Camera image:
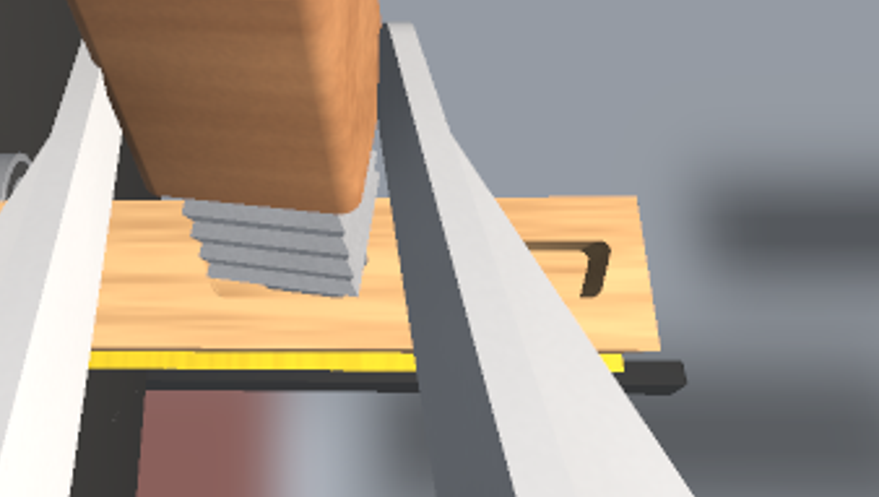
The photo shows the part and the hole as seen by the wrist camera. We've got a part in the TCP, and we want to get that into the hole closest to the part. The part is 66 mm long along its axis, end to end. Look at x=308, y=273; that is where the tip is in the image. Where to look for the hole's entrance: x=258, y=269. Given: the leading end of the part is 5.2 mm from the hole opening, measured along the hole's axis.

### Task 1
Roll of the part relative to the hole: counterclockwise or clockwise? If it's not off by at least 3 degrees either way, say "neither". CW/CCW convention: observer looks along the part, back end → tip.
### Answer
clockwise

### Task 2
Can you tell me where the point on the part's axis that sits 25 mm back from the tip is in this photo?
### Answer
x=281, y=169

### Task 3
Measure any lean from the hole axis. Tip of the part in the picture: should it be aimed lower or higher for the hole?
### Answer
higher

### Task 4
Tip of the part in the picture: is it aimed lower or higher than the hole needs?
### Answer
lower

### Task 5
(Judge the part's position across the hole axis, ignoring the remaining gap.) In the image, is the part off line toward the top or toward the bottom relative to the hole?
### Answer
Toward the bottom

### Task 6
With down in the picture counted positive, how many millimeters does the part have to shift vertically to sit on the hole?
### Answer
-1.2 mm

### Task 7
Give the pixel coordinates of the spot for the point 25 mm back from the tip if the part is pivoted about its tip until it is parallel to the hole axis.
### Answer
x=304, y=252

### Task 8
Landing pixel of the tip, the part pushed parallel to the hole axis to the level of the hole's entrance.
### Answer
x=308, y=276
